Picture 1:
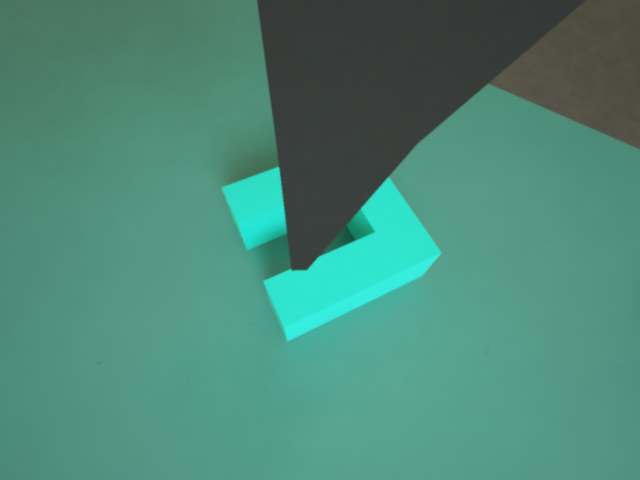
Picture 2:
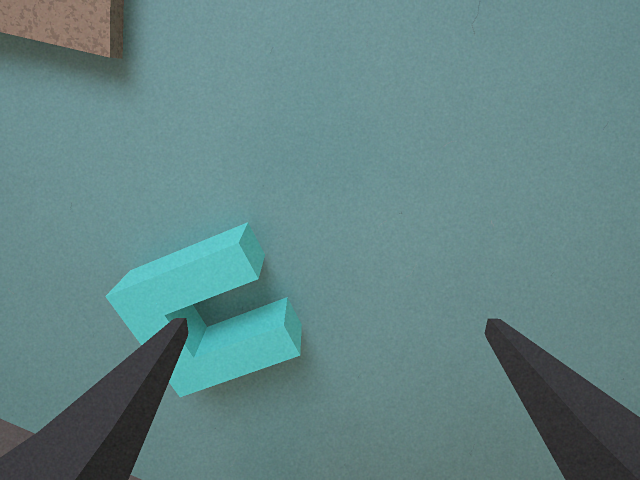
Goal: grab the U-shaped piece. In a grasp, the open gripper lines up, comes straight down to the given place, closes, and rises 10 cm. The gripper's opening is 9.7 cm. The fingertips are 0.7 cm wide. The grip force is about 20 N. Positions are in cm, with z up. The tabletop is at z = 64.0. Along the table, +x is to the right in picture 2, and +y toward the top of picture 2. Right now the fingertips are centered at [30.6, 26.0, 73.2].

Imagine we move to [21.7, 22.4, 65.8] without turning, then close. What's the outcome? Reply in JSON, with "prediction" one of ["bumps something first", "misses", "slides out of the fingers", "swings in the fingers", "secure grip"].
{"prediction": "secure grip"}

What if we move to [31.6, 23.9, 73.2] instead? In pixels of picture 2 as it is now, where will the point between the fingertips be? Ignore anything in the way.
[365, 376]

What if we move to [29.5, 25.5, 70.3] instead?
[304, 294]

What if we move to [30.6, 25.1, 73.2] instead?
[337, 348]

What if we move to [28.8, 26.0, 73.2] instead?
[283, 326]

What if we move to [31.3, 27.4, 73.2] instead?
[359, 290]

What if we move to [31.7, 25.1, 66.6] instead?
[352, 261]

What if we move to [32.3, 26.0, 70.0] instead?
[374, 278]
